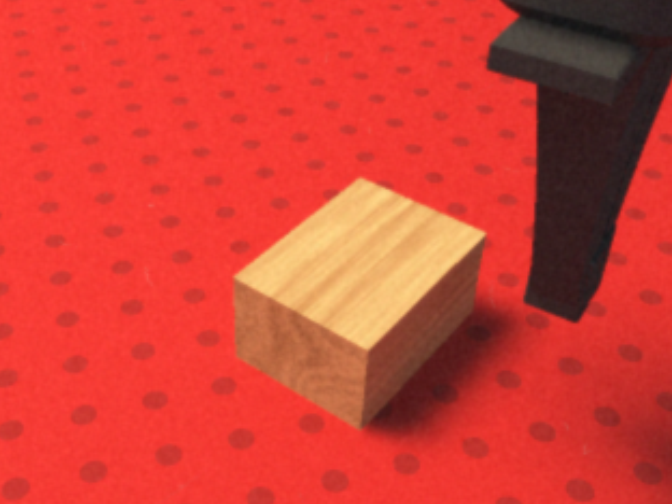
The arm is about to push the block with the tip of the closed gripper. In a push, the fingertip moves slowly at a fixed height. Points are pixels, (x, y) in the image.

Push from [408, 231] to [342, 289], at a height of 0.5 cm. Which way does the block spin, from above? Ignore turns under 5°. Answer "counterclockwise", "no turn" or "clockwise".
counterclockwise
